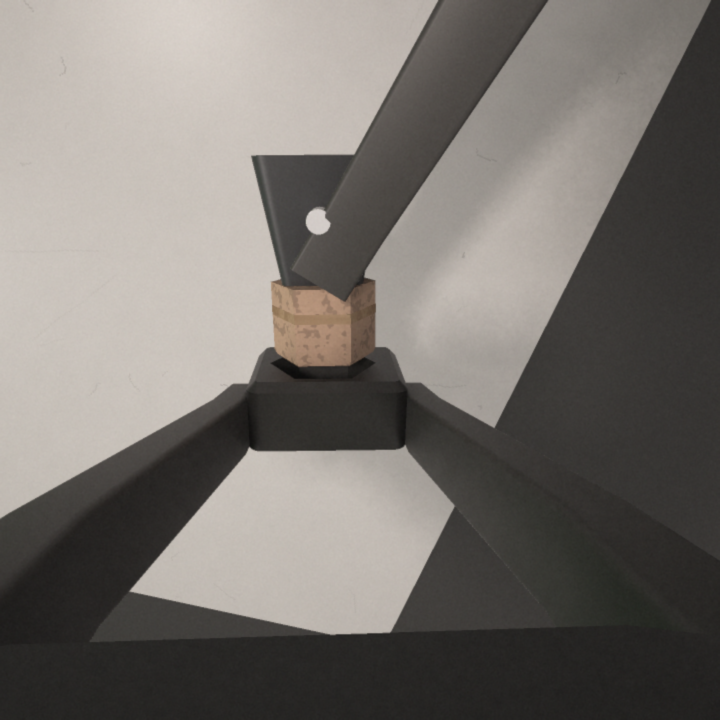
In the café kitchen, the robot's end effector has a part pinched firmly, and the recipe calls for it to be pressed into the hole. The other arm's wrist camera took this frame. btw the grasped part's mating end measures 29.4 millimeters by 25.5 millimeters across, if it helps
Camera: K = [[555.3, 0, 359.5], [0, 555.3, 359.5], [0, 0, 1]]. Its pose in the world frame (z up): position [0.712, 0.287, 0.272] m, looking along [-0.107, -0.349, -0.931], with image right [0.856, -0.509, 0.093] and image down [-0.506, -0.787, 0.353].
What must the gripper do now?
Move the part 1 mm left and 2 mm closer to the camera. Then slide it straight in.
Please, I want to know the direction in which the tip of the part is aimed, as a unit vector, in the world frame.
[-0.51, -0.86, 0.05]
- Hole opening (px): (323, 362)
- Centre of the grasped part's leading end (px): (325, 352)
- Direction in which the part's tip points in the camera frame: [0.01, 0.95, 0.31]
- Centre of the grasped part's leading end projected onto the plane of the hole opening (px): (325, 360)
